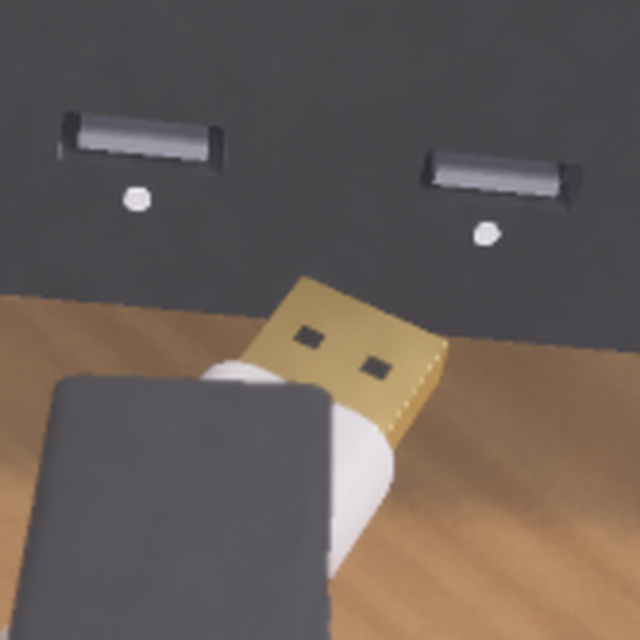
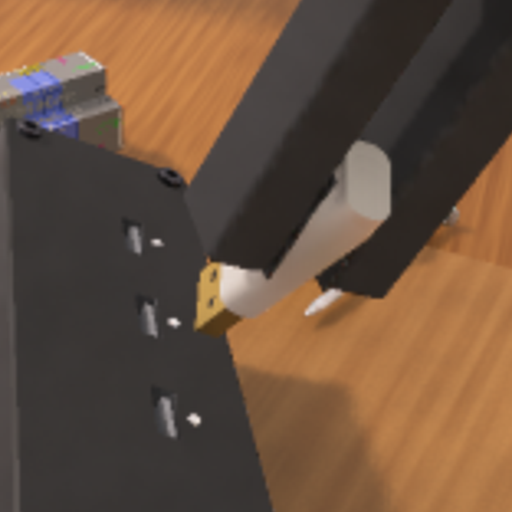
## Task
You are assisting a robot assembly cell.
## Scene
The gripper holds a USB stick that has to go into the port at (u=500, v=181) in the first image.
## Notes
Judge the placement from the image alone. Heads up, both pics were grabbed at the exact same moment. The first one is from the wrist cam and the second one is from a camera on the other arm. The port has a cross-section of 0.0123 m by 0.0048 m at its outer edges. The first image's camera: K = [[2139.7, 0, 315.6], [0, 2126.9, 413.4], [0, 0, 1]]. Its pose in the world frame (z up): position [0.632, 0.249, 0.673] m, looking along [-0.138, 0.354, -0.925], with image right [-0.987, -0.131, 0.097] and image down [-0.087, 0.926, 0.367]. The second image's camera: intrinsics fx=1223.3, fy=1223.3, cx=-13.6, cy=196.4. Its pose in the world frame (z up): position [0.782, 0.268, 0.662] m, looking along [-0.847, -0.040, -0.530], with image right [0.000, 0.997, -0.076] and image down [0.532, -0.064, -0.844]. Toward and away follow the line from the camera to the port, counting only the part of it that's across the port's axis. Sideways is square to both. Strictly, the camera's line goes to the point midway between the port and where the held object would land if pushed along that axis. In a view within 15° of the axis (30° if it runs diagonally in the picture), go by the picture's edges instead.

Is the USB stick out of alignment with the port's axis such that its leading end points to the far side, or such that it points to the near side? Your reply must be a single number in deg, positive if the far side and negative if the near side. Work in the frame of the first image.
+8
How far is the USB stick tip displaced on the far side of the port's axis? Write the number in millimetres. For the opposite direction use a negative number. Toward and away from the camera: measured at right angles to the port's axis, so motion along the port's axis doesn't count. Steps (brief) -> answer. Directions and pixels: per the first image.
The first image: leading end at x=370, y=327, port at x=500, y=181
The second image: leading end at x=208, y=305, port at x=148, y=315
Let g be the gap along the axis, d the offset away from the first image's camera, and s the offset to the right in the first image
s ≈ -10.7 mm
In the first image it looks 9.2 mm out along the axis: 0.66 g + 0.75 d + 0.04 s = 9.2
In the second image it looks 8.2 mm across the axis (right is positive): 0.77 d - 0.63 s = 8.2
Solving: g = 12.4 mm, d = 1.9 mm
=> +1.9
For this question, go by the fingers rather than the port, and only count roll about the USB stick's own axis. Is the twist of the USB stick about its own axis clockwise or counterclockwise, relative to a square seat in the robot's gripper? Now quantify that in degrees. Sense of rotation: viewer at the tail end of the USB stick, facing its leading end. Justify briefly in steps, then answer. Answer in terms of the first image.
Across its leading end, its midline runs from x=297, y=294 to x=445, y=361
Square in the fingers, that would run from x=296, y=303 to x=446, y=353
So it's rolled about 8° clockwise
=> clockwise, 8 deg
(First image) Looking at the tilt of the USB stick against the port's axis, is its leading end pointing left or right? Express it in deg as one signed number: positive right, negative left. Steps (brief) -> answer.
Leading end at x=370, y=327
10 mm back along its center line: x=311, y=411
If it were straight, that would be at x=377, y=428
The difference has a component of 64.6 px left
At about 14.33 px/mm, that's 64.6 / 14.33 = 4.5 mm
Its tail end leans asin(4.5 / 10) = 27° that way, so its leading end points right
=> +27
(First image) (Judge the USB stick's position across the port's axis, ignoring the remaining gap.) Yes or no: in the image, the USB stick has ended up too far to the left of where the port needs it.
Yes
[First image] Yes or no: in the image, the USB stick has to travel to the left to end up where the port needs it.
No
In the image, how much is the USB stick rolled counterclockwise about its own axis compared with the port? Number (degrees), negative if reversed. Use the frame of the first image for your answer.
0
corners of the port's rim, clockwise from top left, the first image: x=427, y=149, x=587, y=166, x=571, y=213, x=414, y=197
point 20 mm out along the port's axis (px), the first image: x=526, y=369
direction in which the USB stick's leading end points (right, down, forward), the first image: [0.43, -0.61, 0.66]
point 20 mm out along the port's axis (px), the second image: x=196, y=234
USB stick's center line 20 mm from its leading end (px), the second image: x=266, y=259
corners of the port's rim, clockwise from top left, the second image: x=134, y=292, x=156, y=299, x=164, y=339, x=140, y=332
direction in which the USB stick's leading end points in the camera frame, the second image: [-0.33, 0.45, 0.83]
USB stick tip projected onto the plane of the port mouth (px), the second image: x=177, y=355
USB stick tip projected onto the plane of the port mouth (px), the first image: x=363, y=214
